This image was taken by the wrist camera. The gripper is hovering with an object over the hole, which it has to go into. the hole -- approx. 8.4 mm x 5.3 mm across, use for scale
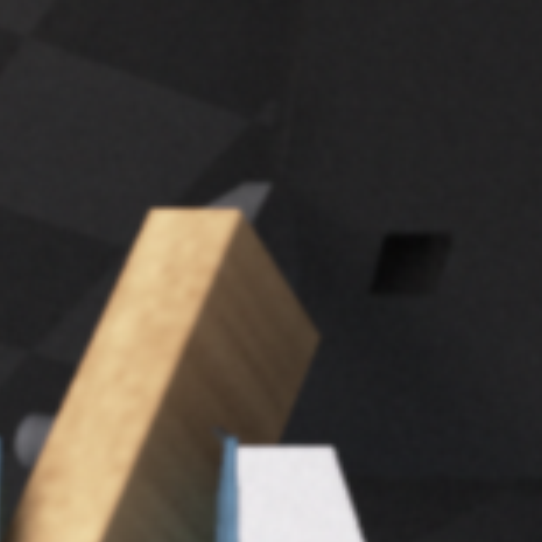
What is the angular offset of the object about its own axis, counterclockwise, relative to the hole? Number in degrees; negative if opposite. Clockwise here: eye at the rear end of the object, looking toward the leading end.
29
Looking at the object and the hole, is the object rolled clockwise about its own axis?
No
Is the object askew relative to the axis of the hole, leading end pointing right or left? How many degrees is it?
Right, 21 deg
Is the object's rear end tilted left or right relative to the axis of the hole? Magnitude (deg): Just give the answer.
Left, 21 deg
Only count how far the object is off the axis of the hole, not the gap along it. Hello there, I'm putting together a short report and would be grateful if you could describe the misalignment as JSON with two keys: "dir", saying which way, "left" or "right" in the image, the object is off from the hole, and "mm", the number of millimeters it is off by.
{"dir": "left", "mm": 10.1}
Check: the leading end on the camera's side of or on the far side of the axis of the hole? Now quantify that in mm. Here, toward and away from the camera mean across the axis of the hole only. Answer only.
Camera's side, 11.3 mm
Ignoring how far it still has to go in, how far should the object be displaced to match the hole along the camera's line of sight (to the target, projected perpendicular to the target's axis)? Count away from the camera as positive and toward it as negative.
+11.3 mm
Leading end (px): [268, 202]
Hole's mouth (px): [410, 265]
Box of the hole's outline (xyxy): [368, 232, 455, 295]
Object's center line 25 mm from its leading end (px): [142, 499]
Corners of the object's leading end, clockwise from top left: [242, 184], [272, 183], [294, 221], [264, 221]
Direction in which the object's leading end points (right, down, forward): [0.37, -0.87, 0.33]
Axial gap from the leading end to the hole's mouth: 1.3 mm
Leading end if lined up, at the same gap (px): [411, 279]
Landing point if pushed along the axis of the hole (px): [268, 187]
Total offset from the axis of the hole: 15.2 mm
